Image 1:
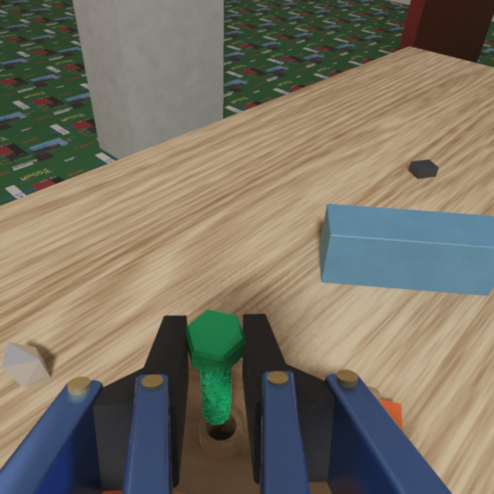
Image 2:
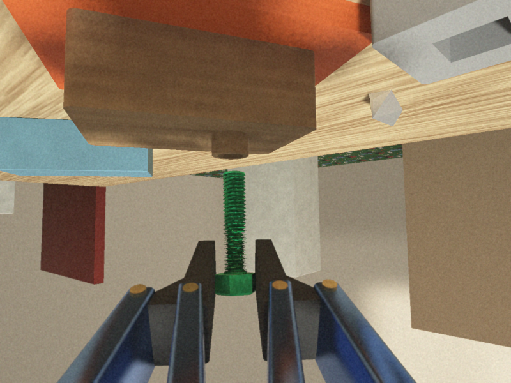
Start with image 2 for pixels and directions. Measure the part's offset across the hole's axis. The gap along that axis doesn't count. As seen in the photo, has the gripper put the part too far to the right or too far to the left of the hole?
It has put it too far to the right.
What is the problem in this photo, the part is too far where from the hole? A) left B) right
B
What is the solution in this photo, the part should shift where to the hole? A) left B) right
A
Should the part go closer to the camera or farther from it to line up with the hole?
Closer
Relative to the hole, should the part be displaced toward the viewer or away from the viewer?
Toward the viewer
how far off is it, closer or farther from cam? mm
farther, 1.3 mm
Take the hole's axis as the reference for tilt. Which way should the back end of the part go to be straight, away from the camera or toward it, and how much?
Away from the camera, 6 degrees.
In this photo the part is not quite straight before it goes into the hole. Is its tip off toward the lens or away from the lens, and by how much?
Away from the lens, 6°
